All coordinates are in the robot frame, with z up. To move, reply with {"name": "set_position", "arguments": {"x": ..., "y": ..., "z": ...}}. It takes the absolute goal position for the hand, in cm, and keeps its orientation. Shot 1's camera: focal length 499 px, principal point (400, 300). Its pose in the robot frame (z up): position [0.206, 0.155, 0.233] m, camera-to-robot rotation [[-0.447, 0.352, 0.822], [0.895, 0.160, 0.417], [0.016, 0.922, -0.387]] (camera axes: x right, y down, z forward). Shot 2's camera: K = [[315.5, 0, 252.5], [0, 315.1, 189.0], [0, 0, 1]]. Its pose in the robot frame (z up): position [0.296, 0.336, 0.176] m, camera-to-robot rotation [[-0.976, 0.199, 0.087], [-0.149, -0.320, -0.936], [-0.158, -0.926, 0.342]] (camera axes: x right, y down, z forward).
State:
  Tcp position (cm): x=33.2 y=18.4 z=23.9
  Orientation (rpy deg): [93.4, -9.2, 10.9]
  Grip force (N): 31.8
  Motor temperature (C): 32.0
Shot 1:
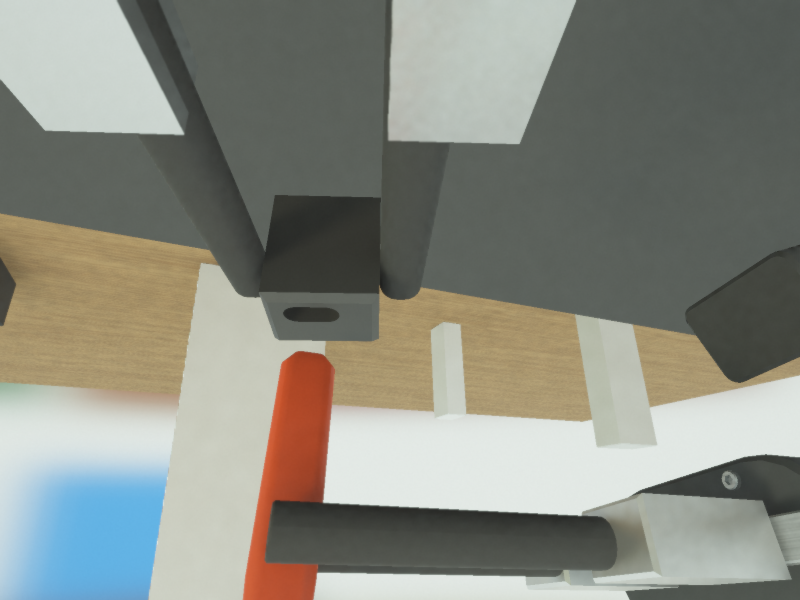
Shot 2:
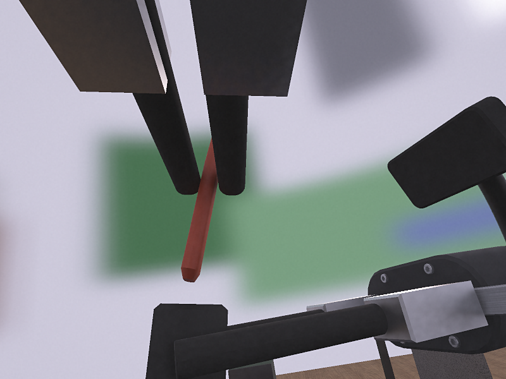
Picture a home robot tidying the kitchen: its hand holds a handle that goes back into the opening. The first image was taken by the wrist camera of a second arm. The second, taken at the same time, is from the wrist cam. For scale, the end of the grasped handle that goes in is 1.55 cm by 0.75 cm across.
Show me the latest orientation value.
[93.4, -9.2, 10.9]
